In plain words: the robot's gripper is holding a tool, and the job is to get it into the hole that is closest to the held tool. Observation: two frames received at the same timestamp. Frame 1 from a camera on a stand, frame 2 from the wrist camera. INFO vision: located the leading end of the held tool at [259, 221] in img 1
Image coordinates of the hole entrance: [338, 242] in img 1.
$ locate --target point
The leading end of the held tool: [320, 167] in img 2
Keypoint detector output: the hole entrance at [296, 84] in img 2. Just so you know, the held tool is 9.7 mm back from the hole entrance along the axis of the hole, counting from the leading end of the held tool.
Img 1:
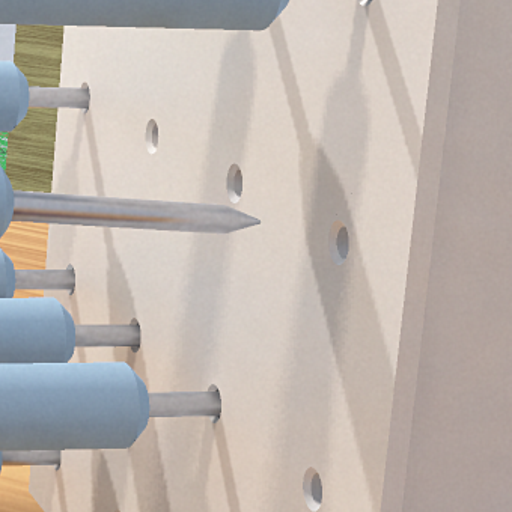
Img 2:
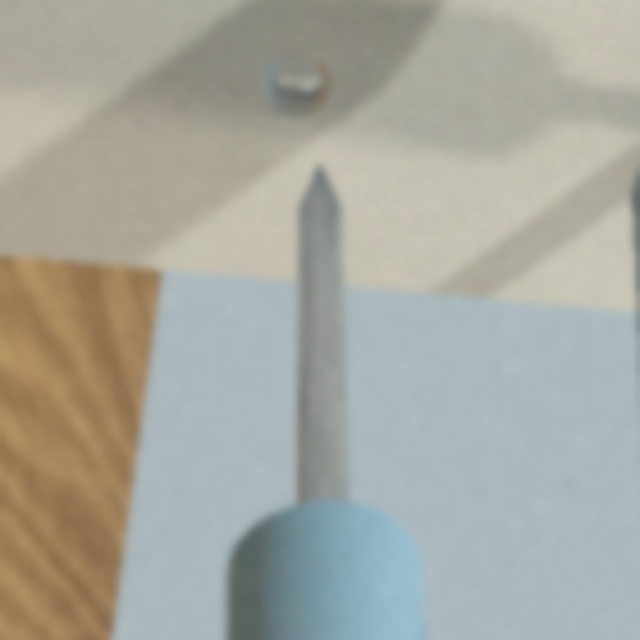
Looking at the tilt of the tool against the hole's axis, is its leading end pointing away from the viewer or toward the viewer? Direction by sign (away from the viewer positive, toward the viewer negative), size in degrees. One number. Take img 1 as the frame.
13.7

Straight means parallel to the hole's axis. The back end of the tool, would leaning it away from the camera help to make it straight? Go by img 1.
Yes
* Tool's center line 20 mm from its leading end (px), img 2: [322, 388]
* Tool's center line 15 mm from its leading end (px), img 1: [139, 214]
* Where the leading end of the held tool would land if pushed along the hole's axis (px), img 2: [332, 103]
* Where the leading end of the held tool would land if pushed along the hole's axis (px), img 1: [345, 222]

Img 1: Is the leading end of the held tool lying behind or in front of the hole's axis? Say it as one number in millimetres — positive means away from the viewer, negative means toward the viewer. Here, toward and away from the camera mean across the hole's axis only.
-1.7
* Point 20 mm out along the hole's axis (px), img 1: [160, 242]
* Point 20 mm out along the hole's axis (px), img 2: [265, 223]

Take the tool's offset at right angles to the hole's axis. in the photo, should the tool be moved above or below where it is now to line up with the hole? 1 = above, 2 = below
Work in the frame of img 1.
2
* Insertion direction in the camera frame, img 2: [0.00, -0.30, 0.95]

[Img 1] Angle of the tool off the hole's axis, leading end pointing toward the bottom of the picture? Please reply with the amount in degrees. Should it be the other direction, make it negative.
2.8

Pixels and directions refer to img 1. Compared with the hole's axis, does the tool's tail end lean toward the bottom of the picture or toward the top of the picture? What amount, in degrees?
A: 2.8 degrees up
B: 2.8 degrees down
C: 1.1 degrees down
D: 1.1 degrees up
A

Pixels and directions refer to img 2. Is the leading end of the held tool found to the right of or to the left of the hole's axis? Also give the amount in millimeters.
2.6 mm right

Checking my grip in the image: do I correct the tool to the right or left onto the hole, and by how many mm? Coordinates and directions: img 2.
Left, 2.6 mm
